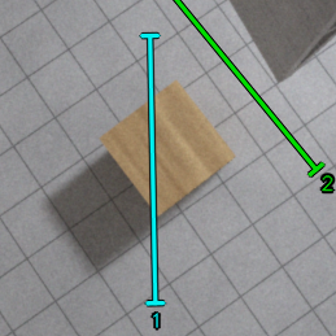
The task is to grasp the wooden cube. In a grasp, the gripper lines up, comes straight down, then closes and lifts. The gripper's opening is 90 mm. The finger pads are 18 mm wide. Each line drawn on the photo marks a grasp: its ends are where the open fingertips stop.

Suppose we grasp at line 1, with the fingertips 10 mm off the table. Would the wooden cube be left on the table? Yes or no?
No
